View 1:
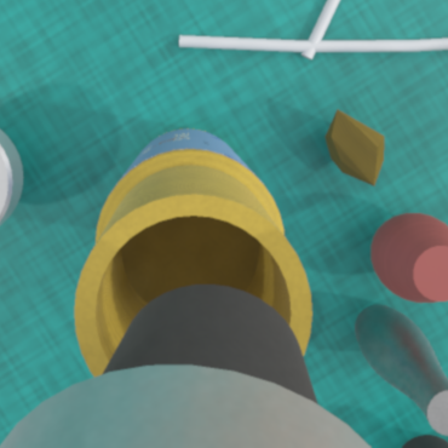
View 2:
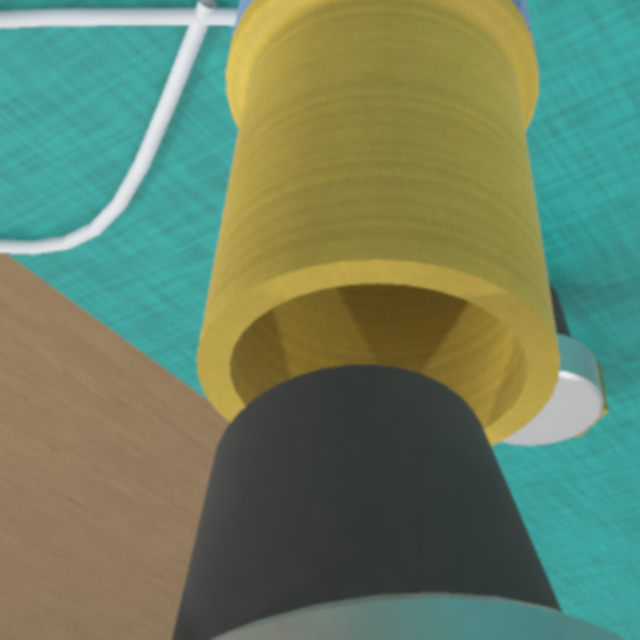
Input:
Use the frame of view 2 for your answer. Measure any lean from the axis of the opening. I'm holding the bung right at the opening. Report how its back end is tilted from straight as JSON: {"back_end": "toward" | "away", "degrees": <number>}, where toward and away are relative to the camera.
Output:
{"back_end": "toward", "degrees": 13.8}

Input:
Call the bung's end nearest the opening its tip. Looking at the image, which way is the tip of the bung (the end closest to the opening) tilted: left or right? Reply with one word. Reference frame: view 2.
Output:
left

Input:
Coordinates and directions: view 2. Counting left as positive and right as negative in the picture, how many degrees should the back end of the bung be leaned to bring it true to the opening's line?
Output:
5.8°

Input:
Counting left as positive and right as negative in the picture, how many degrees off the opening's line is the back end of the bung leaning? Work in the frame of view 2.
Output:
-5.8°

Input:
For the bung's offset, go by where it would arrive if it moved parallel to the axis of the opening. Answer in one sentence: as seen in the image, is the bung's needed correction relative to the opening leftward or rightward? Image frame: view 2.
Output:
Its needed correction is rightward.

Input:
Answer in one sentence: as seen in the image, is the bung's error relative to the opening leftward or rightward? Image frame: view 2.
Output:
Its error is leftward.

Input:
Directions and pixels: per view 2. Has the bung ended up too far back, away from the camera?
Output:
No

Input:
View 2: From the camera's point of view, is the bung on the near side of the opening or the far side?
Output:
The near side.

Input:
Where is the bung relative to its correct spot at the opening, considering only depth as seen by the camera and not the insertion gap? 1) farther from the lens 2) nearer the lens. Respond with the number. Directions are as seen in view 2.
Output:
2
